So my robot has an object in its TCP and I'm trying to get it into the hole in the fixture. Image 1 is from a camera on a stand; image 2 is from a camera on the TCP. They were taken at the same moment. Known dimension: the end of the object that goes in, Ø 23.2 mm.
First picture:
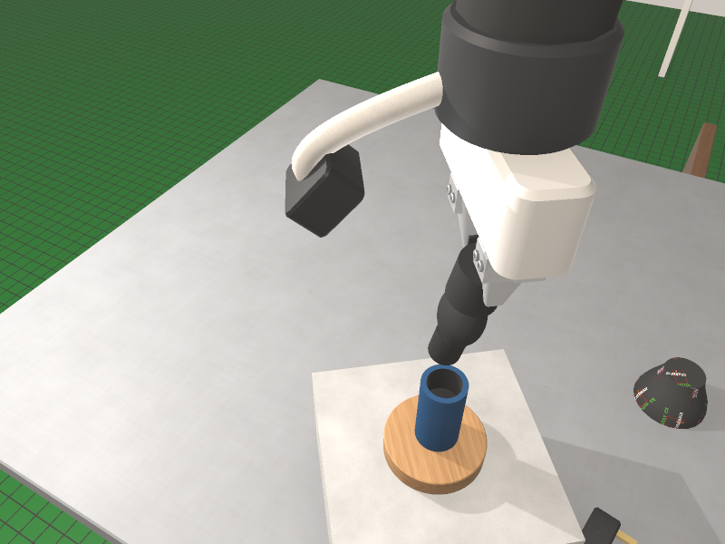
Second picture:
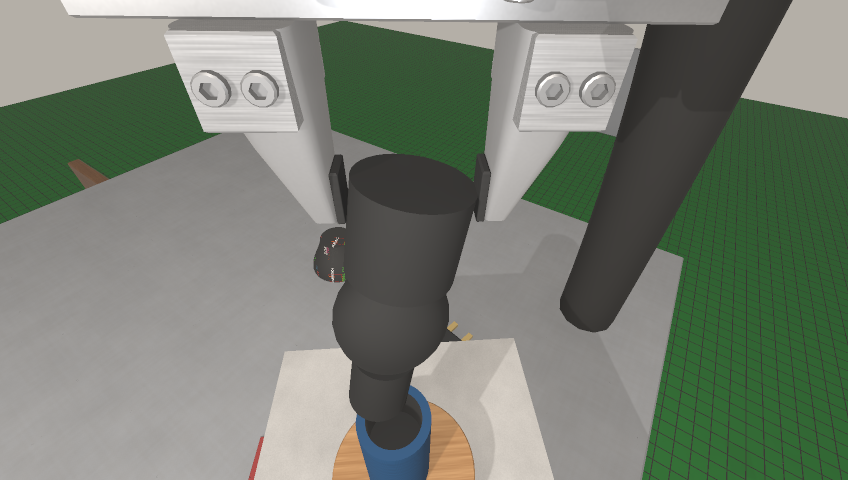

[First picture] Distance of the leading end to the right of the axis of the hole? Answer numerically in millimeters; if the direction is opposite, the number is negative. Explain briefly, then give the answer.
Leading end at (443, 351), hole at (444, 383)
Gap along the axis ≈ 30.0 mm
Pushed straight in, it lands at (439, 378)
Its miss has a component of 5.7 px left
Scale that way ≈ 1.39 px/mm
Offset = 5.7 / 1.39 = 4.1 mm
Final answer: -4.1
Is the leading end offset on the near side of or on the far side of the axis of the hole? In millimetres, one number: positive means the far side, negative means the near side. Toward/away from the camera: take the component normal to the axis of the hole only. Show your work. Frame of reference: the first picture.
The first picture: leading end at (443, 351), hole at (444, 383)
The second picture: leading end at (378, 394), hole at (393, 418)
Let g be the gap along the axis, d the offset away from the first picture's camera, and s the offset to the right in the first picture
s ≈ -4.1 mm
In the first picture it looks 21.2 mm out along the axis: 0.61 g + 0.79 d + 0.01 s = 21.2
In the second picture it looks -5.2 mm across the axis (right is positive): -0.88 d + 0.47 s = -5.2
Solving: g = 30.0 mm, d = 3.7 mm
Final answer: 3.7
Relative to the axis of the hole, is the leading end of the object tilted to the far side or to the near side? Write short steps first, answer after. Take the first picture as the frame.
Leading end at (443, 351)
50 mm back along its center line: (463, 310)
If it were straight, that would be at (451, 301)
The difference has a component of 6.2 px to the near side
At about 1.12 px/mm, that's 6.2 / 1.12 = 5.5 mm
Its top leans asin(5.5 / 50) = 6° that way, so its leading end points to the far side
Final answer: Far side
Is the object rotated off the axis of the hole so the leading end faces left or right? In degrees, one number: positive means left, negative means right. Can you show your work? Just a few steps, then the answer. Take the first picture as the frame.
Leading end at (443, 351)
50 mm back along its center line: (463, 310)
If it were straight, that would be at (451, 301)
The difference has a component of 13.7 px right
At about 1.59 px/mm, that's 13.7 / 1.59 = 8.6 mm
Its top leans asin(8.6 / 50) = 10° that way, so its leading end points left
Final answer: 10
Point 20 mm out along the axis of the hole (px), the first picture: (447, 365)
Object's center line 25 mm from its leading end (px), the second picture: (384, 355)
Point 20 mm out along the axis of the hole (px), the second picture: (391, 399)
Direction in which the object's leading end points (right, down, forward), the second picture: [-0.18, 0.82, 0.55]
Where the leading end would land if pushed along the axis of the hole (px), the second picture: (382, 424)
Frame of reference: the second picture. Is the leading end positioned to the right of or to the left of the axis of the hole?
Left
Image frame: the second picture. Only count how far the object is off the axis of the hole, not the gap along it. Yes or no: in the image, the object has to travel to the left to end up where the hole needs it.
No
